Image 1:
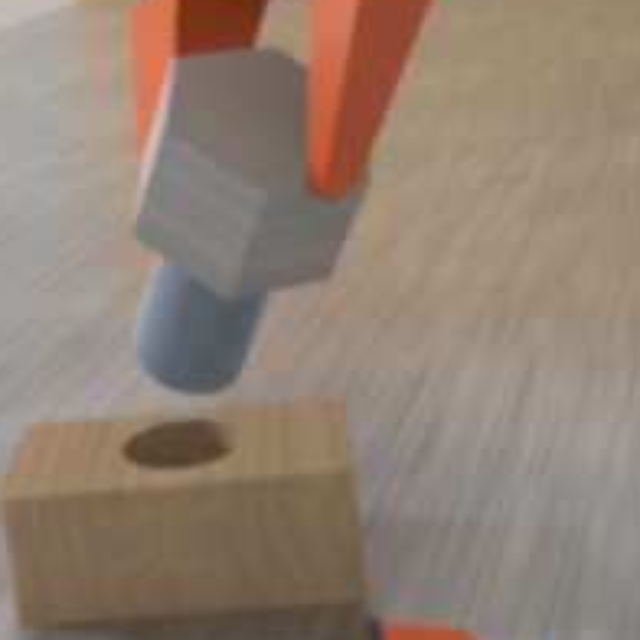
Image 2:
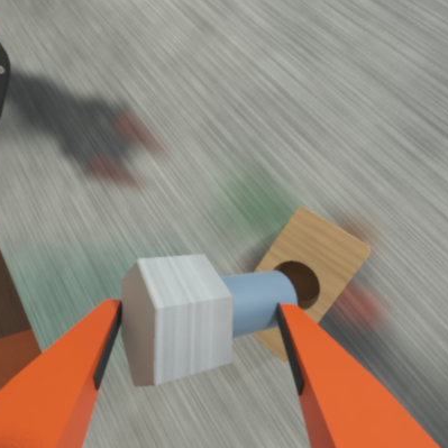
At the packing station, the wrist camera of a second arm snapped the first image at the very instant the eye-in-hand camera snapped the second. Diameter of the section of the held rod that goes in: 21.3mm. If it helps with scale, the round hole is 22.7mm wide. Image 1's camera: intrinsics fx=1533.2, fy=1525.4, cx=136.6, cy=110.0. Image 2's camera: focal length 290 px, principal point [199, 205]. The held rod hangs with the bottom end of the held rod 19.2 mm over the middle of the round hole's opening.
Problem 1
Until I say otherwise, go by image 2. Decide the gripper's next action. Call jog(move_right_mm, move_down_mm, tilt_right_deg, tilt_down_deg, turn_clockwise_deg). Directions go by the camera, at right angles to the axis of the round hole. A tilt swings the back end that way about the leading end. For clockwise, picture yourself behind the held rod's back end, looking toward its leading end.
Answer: jog(3.8, -1.9, 35, -2, 0)
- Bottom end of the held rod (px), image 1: [188, 349]
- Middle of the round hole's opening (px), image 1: [181, 443]
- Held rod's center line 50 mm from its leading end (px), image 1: [257, 150]
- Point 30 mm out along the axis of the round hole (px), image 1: [162, 292]
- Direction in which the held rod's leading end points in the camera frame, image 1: [-0.20, 0.75, 0.63]
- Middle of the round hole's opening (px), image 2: [293, 285]
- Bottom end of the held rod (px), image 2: [276, 297]
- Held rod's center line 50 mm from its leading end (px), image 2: [159, 318]
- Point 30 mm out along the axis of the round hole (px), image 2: [281, 298]
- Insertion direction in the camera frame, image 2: [0.43, 0.09, 0.90]
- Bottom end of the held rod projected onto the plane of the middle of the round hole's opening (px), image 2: [284, 289]
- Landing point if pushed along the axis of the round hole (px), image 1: [201, 446]
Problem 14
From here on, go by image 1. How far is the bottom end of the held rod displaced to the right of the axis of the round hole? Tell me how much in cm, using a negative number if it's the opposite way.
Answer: 0.4
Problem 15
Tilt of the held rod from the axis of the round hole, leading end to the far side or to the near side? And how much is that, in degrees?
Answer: Far side, 30 degrees
